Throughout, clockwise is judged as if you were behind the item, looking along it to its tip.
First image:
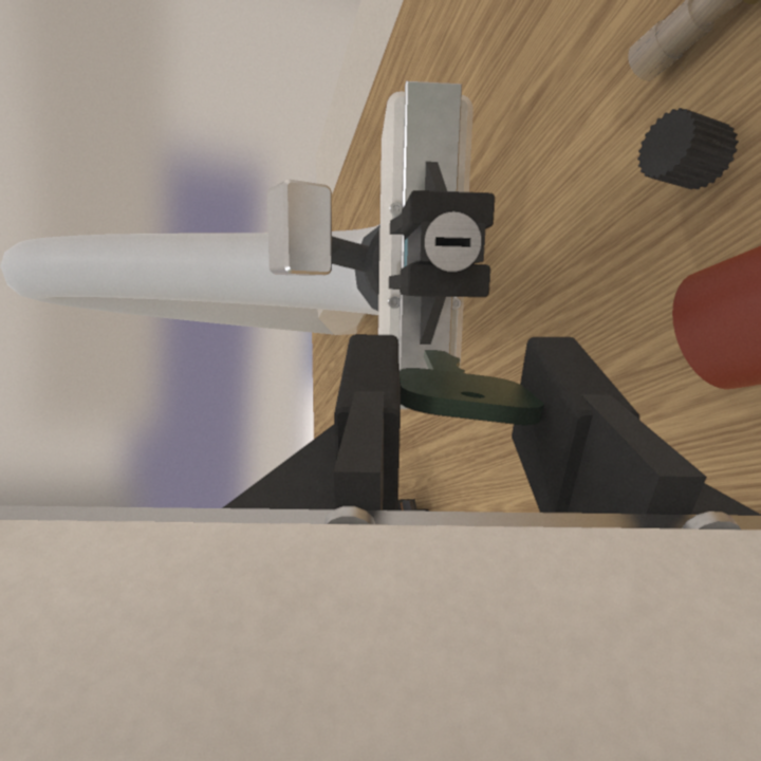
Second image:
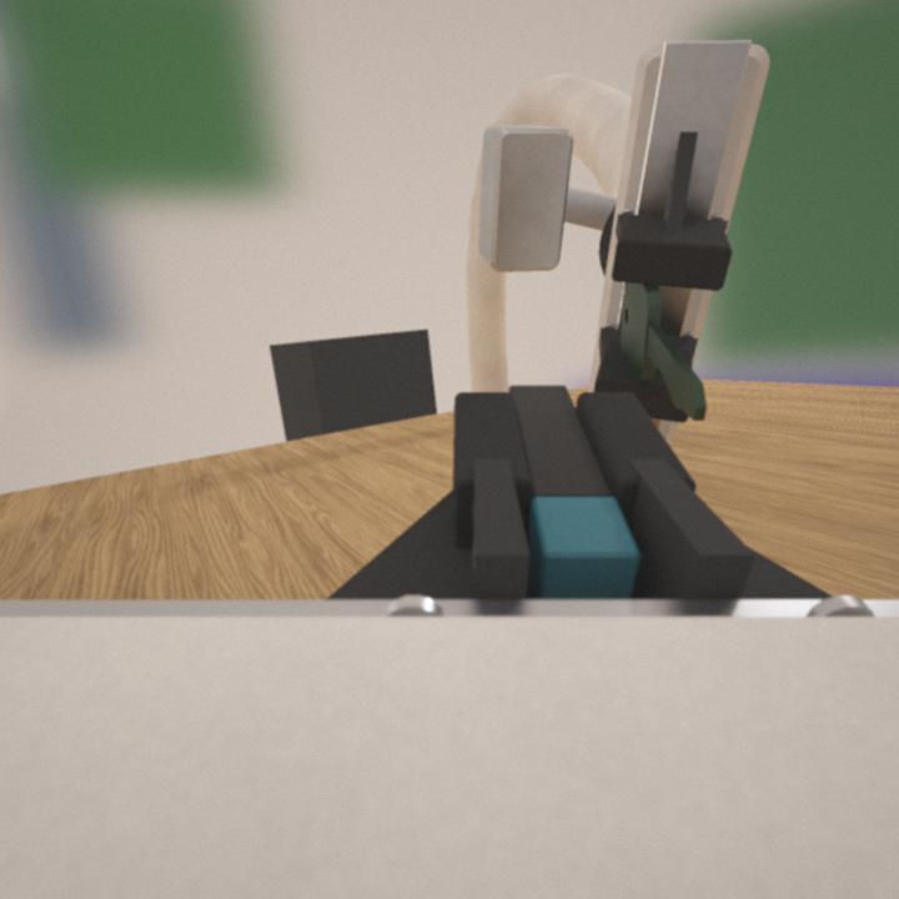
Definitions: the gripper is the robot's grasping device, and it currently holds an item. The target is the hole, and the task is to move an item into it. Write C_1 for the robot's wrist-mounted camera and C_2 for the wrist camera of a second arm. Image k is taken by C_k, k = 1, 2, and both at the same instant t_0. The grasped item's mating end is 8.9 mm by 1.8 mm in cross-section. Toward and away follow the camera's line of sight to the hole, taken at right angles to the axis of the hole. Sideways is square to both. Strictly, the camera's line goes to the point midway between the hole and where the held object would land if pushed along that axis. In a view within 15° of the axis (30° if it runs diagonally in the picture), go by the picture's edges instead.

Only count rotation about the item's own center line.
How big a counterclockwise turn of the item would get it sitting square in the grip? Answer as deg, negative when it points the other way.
6
